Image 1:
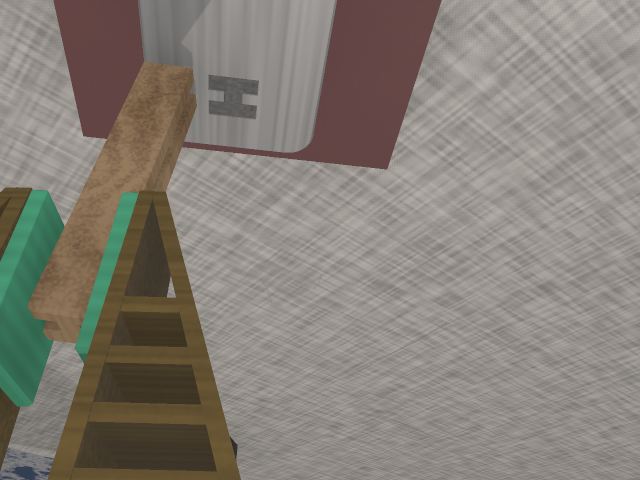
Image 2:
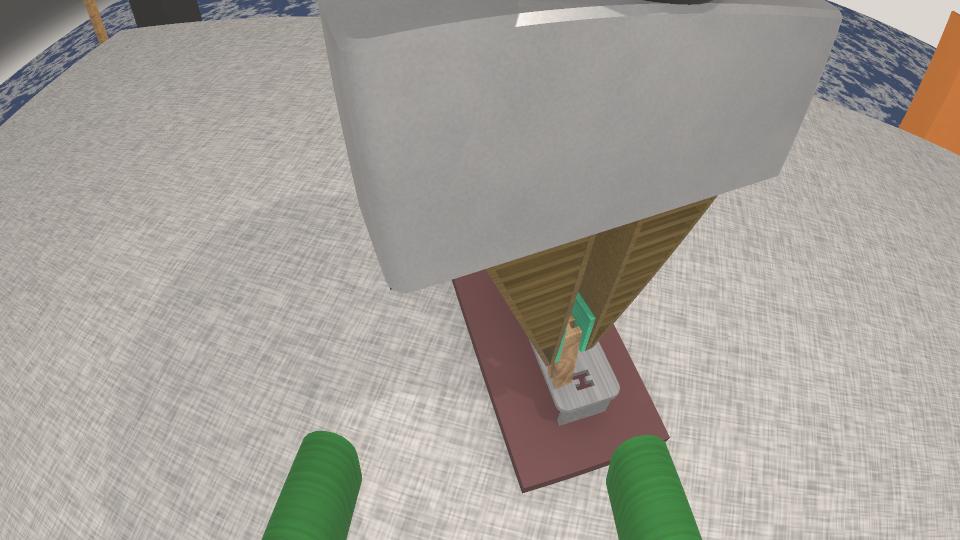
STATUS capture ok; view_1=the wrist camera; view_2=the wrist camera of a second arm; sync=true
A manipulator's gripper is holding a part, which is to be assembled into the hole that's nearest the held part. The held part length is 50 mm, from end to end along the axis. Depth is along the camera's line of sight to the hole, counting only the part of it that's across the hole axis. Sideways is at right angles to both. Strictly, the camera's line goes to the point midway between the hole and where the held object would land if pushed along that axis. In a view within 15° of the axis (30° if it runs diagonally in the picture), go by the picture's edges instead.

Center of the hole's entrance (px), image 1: [232, 98]
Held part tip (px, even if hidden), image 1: [172, 83]
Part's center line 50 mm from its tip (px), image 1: [69, 327]
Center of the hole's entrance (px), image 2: [582, 379]
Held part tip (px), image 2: [559, 378]
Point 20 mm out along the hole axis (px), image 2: [590, 358]
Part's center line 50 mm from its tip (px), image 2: [566, 326]
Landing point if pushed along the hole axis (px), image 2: [559, 380]
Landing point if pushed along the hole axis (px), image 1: [173, 76]

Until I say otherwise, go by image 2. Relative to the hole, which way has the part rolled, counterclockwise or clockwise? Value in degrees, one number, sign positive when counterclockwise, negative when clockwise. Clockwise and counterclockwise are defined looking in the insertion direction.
4

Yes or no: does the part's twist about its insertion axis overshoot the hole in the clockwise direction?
No

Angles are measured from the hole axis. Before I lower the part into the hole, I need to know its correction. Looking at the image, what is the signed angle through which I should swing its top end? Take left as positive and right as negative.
-3°

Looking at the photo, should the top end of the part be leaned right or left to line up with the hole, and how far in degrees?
Right, 3°

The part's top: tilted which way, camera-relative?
Toward the camera.

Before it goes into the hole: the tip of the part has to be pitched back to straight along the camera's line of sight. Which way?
Toward the lens

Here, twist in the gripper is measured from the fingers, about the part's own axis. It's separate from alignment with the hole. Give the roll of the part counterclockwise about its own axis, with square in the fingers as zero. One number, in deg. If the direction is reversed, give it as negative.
-3
